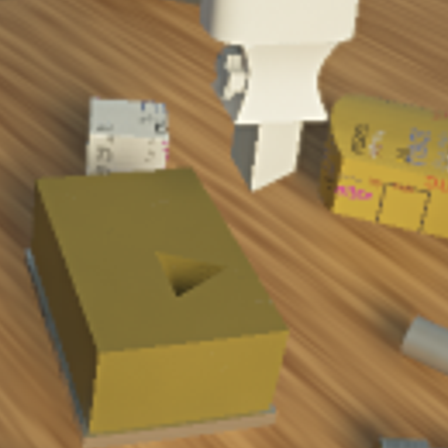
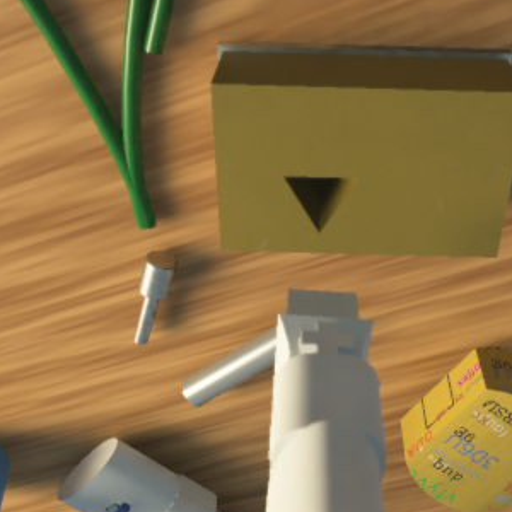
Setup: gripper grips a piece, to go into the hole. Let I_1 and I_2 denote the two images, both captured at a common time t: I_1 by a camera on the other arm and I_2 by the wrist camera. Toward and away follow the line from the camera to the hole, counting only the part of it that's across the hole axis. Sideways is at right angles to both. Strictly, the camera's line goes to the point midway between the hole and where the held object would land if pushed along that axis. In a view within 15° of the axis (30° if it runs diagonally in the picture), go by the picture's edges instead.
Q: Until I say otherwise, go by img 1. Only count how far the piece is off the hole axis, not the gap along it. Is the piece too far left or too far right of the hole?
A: right
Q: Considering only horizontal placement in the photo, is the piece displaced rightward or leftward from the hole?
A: It's displaced rightward.
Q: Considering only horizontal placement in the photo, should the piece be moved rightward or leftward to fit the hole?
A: It should be moved leftward.
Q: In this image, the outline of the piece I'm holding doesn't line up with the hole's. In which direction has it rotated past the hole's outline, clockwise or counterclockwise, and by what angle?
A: Clockwise, 3°.
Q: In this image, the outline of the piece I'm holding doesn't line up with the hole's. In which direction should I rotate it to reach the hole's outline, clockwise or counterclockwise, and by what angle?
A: Counterclockwise, 3°.
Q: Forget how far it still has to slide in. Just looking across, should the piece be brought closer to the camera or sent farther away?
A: closer
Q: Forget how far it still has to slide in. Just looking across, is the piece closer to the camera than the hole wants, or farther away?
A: farther away
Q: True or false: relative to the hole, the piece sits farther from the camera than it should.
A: True
